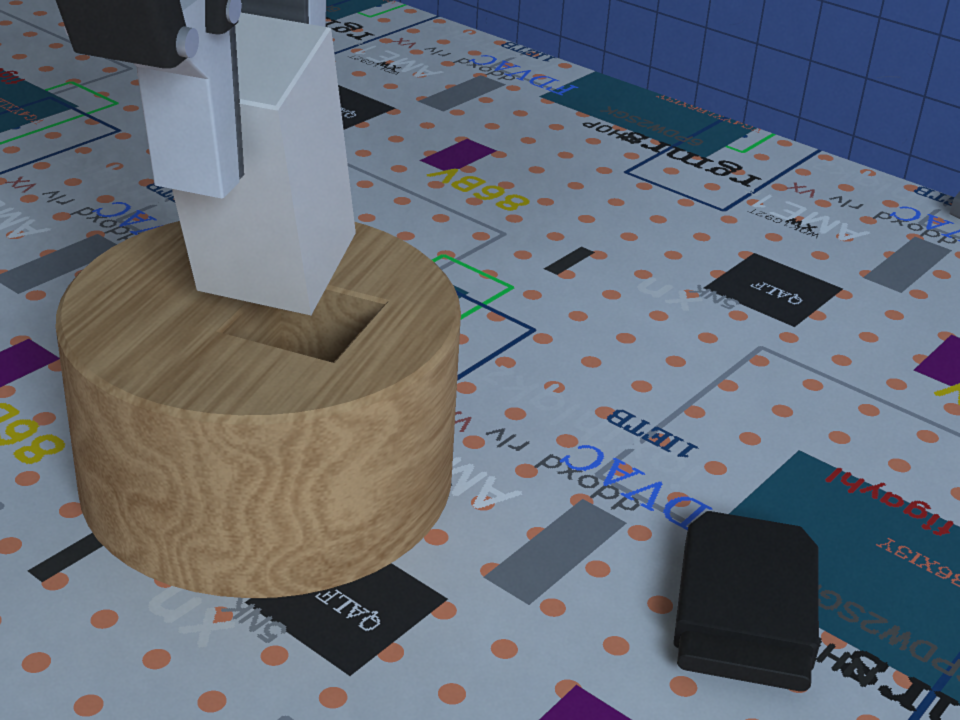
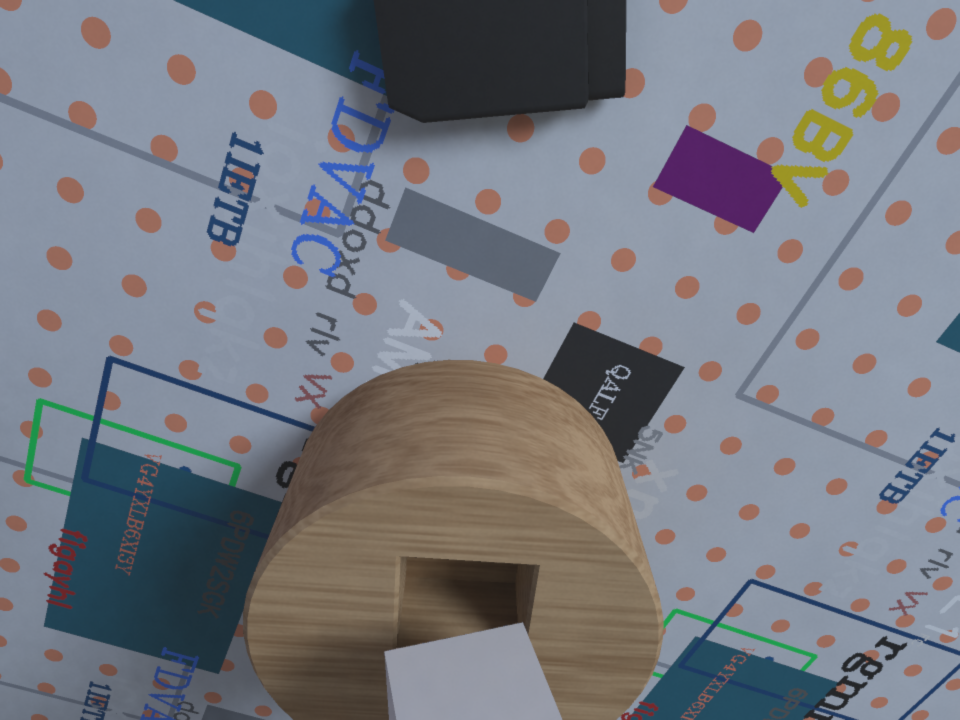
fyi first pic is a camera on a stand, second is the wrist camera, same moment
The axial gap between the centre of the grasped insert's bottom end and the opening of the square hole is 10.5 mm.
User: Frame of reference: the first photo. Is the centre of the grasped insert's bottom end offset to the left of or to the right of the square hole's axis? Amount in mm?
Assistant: left, 5 mm

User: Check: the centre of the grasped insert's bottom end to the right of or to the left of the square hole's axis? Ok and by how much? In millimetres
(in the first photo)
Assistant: left, 5 mm

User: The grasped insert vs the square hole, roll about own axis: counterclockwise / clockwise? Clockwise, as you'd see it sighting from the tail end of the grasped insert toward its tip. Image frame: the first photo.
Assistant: counterclockwise

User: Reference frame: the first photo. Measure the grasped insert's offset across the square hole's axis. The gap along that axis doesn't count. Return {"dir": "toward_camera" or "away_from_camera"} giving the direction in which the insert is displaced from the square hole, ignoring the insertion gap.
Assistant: {"dir": "away_from_camera"}

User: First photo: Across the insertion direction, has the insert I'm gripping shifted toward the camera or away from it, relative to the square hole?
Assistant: It has shifted away from the camera.

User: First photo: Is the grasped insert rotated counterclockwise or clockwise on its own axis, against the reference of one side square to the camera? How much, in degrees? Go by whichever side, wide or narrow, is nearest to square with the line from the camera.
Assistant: clockwise, 30 degrees

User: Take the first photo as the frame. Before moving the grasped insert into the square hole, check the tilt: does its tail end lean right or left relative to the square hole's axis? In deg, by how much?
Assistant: left, 6 degrees

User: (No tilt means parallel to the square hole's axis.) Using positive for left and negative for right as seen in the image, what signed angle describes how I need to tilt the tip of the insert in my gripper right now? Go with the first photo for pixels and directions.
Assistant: 6°

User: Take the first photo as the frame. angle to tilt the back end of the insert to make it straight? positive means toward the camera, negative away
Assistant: -14°

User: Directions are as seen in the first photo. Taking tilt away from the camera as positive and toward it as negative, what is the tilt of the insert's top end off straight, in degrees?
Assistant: -14°
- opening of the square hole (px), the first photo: [304, 315]
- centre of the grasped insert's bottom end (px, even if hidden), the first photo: [278, 263]
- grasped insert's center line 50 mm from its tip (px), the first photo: [242, 62]
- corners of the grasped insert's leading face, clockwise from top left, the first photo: [248, 214], [352, 236], [309, 314], [201, 291]
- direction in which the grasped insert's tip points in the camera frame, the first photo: [0.02, 0.67, 0.75]
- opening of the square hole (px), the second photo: [462, 612]
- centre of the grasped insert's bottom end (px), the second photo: [454, 682]
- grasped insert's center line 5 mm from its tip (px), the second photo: [461, 706]
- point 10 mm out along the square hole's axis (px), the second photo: [461, 656]
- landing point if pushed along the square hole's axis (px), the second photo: [456, 635]
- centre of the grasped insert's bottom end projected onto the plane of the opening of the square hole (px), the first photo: [279, 306]
